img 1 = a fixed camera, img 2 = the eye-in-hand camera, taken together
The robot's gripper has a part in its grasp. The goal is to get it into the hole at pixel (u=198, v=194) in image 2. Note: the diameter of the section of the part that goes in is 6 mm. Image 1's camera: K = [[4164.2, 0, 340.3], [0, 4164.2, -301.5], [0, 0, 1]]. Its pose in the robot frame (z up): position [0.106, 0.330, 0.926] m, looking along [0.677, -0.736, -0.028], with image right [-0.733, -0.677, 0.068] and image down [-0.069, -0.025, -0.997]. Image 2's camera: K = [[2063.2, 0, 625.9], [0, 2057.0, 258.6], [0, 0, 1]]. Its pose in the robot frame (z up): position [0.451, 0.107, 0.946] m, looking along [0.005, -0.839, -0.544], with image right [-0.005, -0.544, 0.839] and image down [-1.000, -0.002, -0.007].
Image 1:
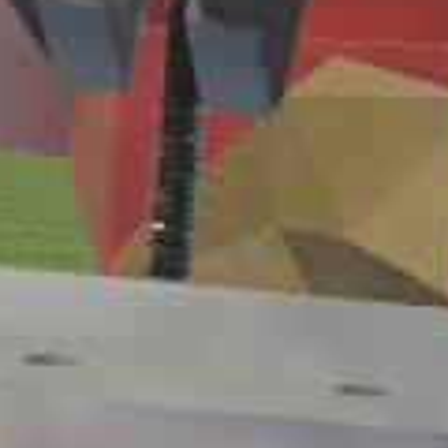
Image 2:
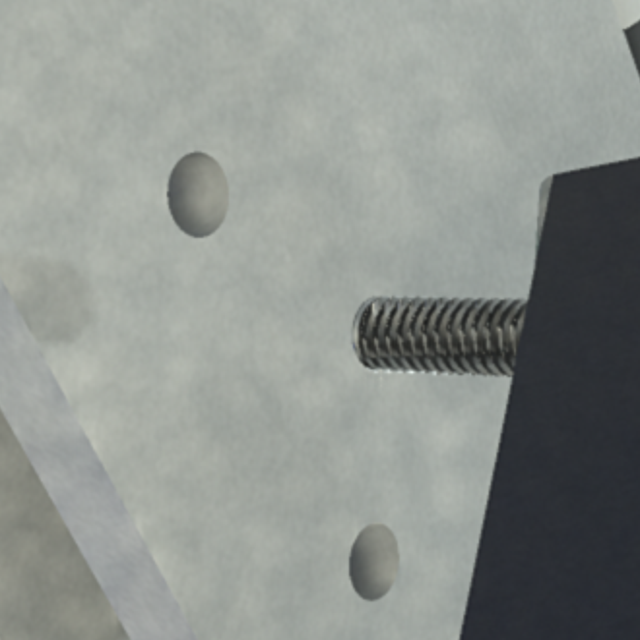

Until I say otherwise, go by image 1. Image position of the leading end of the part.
[168, 279]
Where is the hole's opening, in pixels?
[49, 360]
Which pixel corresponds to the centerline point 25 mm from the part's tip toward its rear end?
[184, 66]
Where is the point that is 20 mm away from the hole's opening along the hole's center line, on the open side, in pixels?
[60, 191]
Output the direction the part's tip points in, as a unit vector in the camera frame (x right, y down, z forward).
[-0.08, 1.00, 0.03]
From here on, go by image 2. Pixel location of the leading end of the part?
[374, 333]
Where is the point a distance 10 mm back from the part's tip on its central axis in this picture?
[478, 336]
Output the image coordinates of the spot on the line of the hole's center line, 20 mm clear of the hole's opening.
[401, 188]
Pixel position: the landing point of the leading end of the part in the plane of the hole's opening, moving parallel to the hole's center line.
[270, 331]
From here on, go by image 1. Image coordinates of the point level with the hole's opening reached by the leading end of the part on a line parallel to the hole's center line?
[162, 370]
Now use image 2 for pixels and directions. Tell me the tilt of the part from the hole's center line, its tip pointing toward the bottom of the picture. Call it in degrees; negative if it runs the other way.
-0.5
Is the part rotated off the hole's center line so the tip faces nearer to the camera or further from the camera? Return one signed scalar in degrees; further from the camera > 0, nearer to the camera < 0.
-0.3
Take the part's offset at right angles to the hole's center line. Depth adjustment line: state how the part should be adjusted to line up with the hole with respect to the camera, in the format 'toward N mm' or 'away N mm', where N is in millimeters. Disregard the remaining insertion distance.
toward 8 mm
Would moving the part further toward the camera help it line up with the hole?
Yes
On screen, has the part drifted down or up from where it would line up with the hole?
Down
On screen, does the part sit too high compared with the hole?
No
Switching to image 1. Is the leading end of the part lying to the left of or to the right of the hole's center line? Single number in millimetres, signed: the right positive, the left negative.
13
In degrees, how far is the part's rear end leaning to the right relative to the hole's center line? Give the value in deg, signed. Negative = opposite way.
0.6
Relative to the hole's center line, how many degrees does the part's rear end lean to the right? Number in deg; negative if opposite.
0.6
